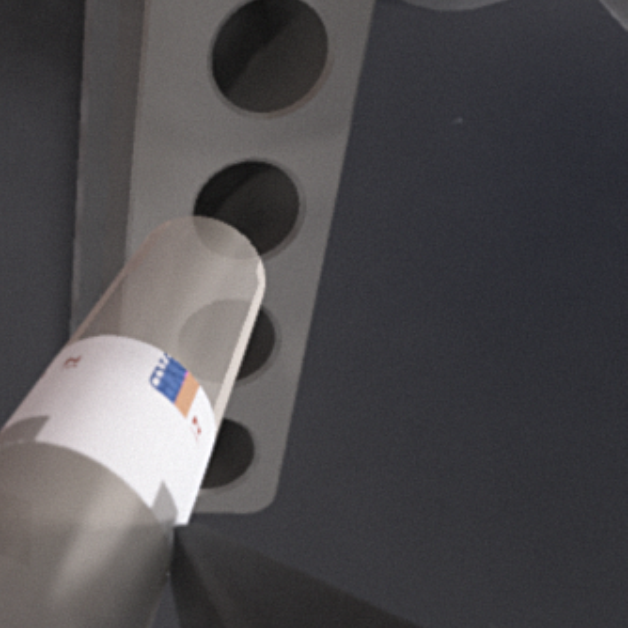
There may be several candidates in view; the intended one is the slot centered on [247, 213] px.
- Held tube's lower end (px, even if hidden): (199, 273)
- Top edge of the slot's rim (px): (254, 162)
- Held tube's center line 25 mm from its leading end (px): (167, 333)
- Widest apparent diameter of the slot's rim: 111 px
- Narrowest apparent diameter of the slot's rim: 95 px
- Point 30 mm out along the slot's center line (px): (287, 265)
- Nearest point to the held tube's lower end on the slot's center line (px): (296, 277)
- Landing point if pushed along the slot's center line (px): (167, 210)
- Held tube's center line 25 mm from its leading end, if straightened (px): (231, 338)
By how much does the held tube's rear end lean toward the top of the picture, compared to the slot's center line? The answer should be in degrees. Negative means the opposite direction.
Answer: -1.2
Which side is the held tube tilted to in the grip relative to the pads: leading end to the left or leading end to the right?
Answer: Right
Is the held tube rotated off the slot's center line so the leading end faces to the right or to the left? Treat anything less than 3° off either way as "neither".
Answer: Right
